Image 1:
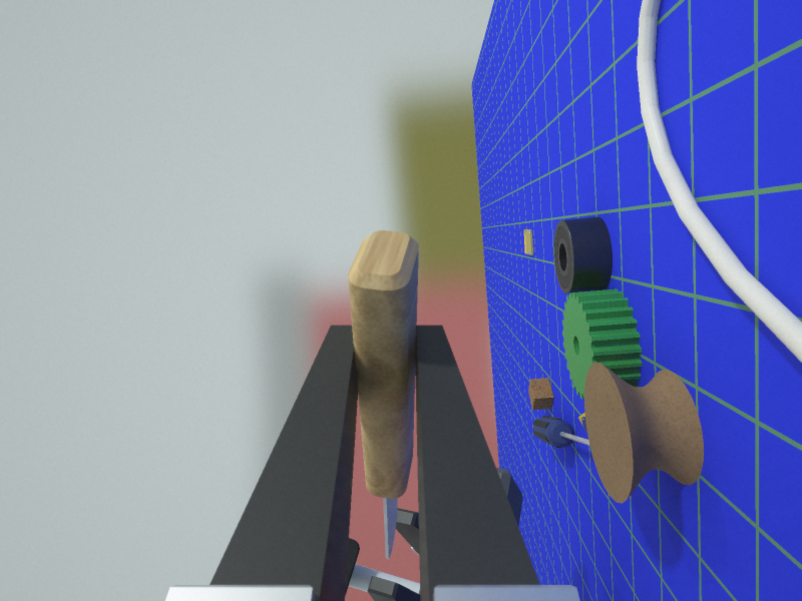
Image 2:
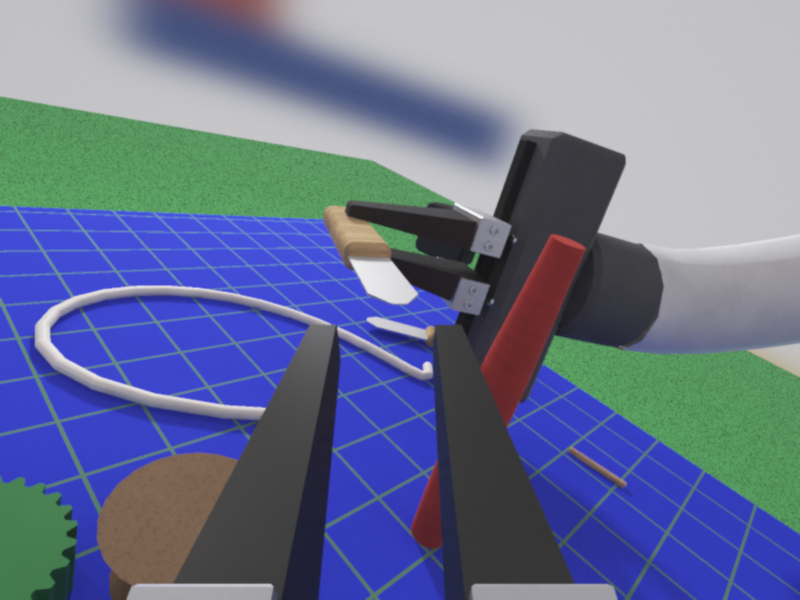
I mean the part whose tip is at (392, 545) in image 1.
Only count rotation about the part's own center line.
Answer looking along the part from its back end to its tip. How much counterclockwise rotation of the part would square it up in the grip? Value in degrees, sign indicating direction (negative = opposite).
10
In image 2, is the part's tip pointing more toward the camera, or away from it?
Toward
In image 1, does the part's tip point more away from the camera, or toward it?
Away
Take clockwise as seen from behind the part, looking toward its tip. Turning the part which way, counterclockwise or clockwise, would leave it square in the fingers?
Counterclockwise
